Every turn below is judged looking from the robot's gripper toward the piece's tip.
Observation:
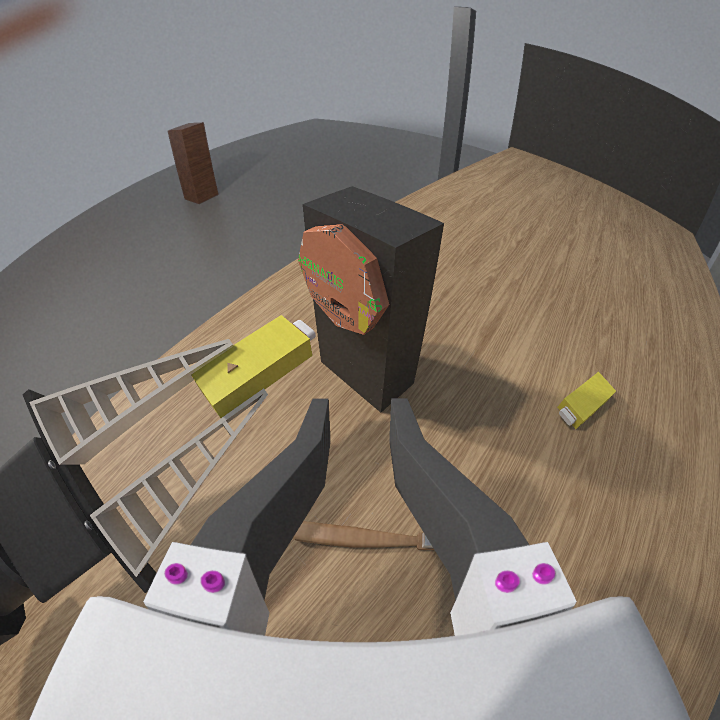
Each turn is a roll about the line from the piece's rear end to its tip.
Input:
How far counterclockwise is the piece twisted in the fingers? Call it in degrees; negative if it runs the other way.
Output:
31
